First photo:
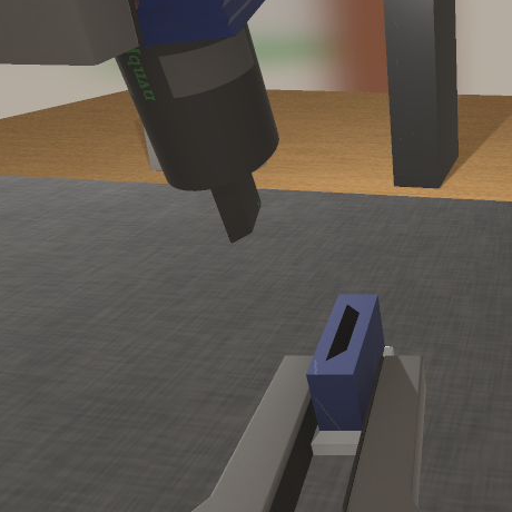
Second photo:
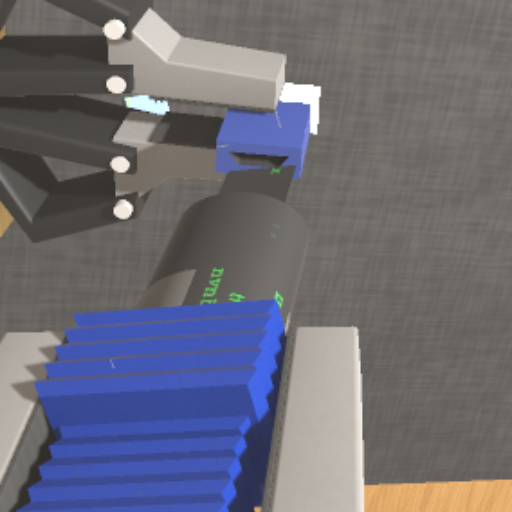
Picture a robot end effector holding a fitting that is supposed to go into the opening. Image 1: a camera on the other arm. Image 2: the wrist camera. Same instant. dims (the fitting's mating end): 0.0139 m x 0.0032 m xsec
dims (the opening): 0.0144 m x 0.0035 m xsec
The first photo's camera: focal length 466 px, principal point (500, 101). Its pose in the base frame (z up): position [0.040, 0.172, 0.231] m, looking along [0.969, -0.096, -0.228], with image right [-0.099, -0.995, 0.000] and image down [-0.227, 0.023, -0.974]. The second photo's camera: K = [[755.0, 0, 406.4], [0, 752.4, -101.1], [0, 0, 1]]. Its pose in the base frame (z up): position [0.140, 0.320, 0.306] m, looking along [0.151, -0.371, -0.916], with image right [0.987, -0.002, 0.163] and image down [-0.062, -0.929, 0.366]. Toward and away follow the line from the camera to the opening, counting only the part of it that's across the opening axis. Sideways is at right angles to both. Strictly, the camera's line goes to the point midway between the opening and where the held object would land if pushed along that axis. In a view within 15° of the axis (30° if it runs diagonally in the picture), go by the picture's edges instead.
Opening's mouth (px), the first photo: (345, 330)
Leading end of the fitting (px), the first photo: (248, 219)
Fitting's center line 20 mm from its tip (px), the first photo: (219, 134)
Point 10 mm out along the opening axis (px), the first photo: (338, 295)
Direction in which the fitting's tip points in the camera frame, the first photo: [0.03, 0.90, 0.44]
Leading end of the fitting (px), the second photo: (263, 174)
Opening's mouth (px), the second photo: (258, 160)
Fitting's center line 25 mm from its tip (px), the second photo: (227, 275)
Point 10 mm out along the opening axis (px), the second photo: (249, 190)
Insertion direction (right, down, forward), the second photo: [0.01, -0.36, 0.93]
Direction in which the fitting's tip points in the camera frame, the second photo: [0.06, -0.32, 0.95]
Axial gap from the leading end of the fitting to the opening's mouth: 25 mm
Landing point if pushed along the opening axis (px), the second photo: (284, 98)
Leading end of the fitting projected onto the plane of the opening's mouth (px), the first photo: (272, 310)
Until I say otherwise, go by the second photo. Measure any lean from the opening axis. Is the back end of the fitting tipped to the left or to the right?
left
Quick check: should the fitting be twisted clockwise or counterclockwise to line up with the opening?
clockwise
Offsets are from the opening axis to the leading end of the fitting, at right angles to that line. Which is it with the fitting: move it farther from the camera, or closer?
Move it farther from the camera, 19 mm.
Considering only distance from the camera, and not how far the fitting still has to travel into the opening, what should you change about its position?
Move it farther from the camera
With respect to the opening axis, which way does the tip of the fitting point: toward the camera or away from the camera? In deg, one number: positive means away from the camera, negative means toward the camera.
1
